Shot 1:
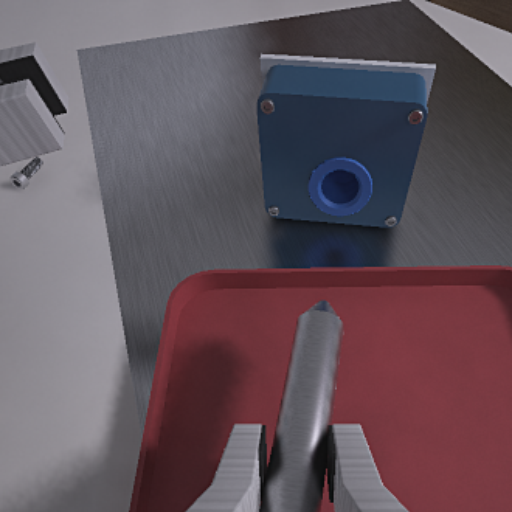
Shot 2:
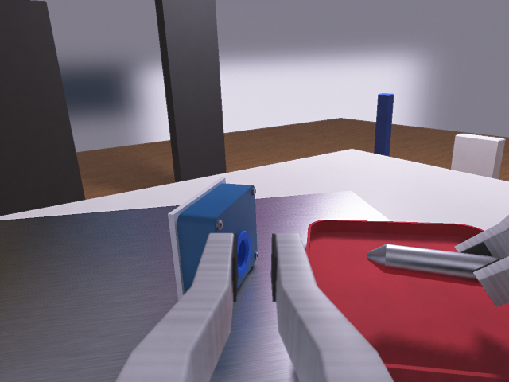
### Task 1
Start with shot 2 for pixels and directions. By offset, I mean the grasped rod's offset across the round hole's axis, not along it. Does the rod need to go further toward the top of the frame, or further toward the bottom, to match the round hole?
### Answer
Further toward the bottom
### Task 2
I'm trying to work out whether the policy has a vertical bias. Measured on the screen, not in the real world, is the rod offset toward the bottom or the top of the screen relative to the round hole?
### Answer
Top
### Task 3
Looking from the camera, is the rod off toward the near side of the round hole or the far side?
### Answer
Near side
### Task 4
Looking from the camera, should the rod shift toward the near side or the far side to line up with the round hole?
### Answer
Far side
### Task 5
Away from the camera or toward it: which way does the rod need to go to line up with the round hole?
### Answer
away
